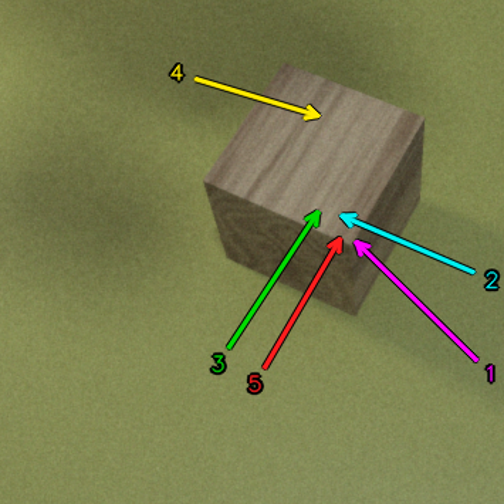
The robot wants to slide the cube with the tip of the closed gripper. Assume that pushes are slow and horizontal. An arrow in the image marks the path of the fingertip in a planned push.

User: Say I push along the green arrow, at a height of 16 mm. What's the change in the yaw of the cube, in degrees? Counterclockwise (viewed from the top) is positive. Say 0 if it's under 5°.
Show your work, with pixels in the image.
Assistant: The push goes from (228, 347) to (317, 212).
In the image, it goes mostly up.
The center of mass is at (320, 191). Projected to the push's height, it's at (321, 204).
The push's line passes through the center of mass.
Pushing up, through the center of mass, slides it with almost no turn.
Answer: 0
